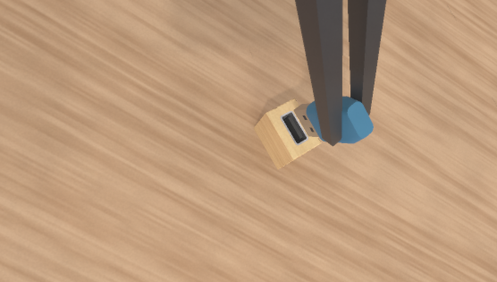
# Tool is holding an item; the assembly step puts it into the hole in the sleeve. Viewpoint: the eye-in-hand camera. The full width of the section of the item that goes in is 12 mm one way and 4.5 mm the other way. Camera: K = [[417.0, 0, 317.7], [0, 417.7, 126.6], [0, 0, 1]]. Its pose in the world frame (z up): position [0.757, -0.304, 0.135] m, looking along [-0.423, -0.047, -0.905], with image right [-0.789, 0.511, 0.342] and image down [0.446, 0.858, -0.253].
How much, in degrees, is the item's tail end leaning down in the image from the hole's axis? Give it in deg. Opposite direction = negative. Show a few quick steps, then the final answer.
Leading end at (305, 120)
30 mm back along its center line: (351, 120)
If it were straight, that would be at (335, 94)
The difference has a component of 21.9 px down in the image
At about 3.04 px/mm, that's 21.9 / 3.04 = 7.2 mm
Its tail end leans asin(7.2 / 30) = 14° that way, so its leading end points up in the image
=> 14
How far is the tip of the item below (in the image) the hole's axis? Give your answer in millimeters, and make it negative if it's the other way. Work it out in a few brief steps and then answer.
Leading end at (305, 120), hole at (294, 128)
Gap along the axis ≈ 11.8 mm
Pushed straight in, it lands at (296, 128)
Its miss has a component of 0.1 px down in the image
Scale that way ≈ 2.4 px/mm
Offset = 0.1 / 2.4 = 0.0 mm
=> 0.0
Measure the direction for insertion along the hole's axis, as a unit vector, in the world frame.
[0.00, 0.00, -1.00]
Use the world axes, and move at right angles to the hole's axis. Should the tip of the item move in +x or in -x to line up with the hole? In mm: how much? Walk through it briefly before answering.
Move right ≈ -0.7 mm, along [-0.84, 0.54, 0.00]
Move down in the image ≈ 0.0 mm, along [0.54, 0.84, 0.00]
x: -0.7 × -0.84 + 0.0 × 0.54 = 0.6 mm
=> 0.6 mm +x
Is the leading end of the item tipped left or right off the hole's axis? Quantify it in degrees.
12° left
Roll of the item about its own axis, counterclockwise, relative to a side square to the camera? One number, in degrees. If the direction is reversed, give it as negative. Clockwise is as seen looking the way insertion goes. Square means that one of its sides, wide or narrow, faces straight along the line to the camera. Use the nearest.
33
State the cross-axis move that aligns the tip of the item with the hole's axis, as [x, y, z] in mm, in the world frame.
[0.6, -0.4, 0.0]
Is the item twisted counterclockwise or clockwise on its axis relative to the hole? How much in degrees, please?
8° counterclockwise
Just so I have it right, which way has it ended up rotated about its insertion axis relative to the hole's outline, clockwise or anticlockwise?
Anticlockwise
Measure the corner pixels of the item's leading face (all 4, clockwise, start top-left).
(292, 110), (301, 103), (317, 130), (308, 136)
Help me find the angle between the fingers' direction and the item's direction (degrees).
52
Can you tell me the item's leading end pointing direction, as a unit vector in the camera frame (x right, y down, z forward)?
[-0.52, -0.01, 0.86]
